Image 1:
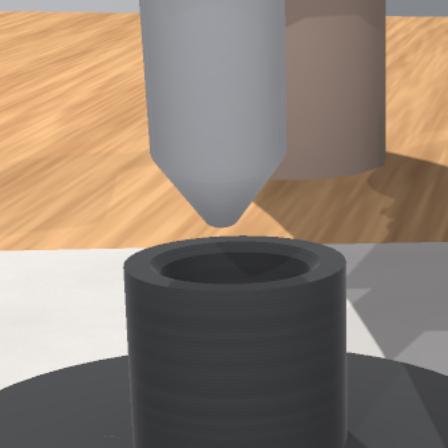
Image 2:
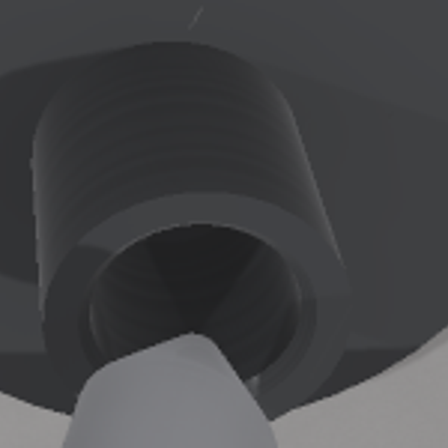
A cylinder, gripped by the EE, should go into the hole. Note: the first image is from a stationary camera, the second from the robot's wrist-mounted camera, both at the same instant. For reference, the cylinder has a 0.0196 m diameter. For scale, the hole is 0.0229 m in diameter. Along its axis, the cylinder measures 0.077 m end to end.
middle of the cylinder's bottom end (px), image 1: [221, 219]
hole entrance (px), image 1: [235, 261]
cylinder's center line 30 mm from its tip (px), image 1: [213, 29]
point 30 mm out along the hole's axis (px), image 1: [229, 59]
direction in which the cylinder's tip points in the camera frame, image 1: [-0.02, 0.79, 0.61]
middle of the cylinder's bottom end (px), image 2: [197, 353]
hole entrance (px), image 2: [197, 320]
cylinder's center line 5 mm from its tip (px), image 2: [188, 388]
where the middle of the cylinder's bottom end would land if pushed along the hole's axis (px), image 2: [188, 306]
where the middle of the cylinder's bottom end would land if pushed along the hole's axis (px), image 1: [223, 263]
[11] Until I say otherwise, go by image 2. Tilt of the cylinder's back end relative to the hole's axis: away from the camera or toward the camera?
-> toward
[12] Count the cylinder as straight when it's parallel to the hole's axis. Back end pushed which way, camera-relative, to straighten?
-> Away from the camera.
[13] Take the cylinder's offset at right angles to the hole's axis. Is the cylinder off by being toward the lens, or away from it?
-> Toward the lens, 2.0 mm.
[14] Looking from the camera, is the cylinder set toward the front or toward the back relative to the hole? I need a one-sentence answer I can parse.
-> It is set toward the front.
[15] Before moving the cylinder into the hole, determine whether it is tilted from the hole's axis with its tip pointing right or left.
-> right
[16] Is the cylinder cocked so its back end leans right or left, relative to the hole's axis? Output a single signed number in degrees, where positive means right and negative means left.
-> -18
